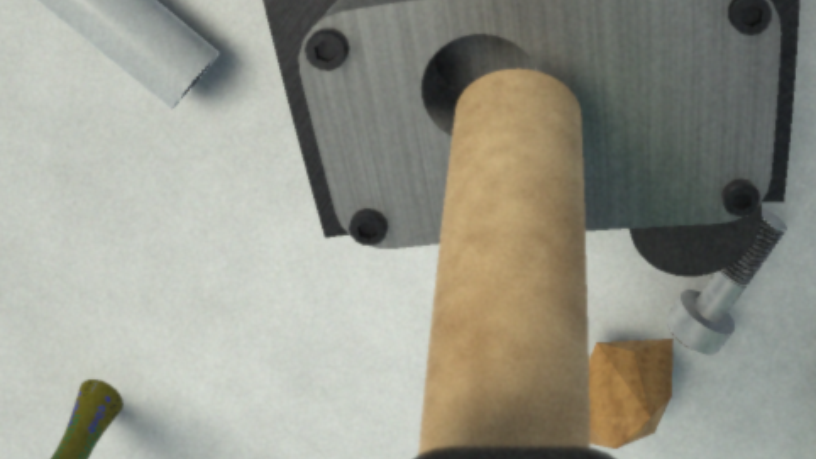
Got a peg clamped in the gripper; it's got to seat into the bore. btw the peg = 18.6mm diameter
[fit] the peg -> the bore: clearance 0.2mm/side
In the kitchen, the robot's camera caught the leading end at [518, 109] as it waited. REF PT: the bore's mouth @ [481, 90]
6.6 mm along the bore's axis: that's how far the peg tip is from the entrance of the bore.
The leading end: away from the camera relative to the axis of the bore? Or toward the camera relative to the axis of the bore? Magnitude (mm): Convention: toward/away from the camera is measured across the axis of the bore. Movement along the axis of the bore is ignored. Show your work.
Leading end at [518, 109], bore at [481, 90]
Gap along the axis ≈ 6.6 mm
Pushed straight in, it lands at [518, 94]
Its miss has a component of 2.3 px away from the camera
Scale that way ≈ 5.81 px/mm
Offset = 2.3 / 5.81 = 0.4 mm
Final answer: away, 0.4 mm
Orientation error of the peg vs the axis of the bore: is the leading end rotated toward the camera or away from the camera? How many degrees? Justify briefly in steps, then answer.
Leading end at [518, 109]
50 mm back along its center line: [506, 407]
If it were straight, that would be at [520, 301]
The difference has a component of 124.0 px away from the camera
At about 7.43 px/mm, that's 124.0 / 7.43 = 16.7 mm
Its tail end leans asin(16.7 / 50) = 20° that way, so its leading end points toward the camera
Final answer: toward, 20 deg
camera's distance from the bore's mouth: 12.1 cm
